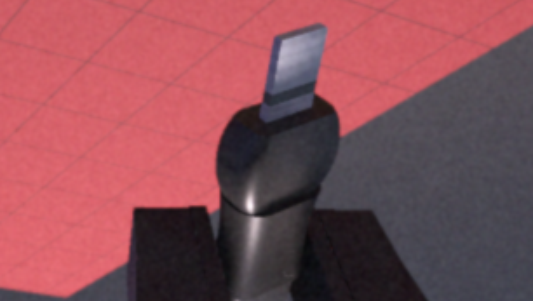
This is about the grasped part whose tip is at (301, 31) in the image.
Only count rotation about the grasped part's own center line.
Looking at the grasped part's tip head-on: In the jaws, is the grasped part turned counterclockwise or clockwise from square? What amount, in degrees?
Counterclockwise, 29 degrees
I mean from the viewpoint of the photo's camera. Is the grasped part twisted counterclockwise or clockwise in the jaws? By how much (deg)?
Counterclockwise, 29 degrees
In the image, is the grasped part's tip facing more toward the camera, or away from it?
Toward
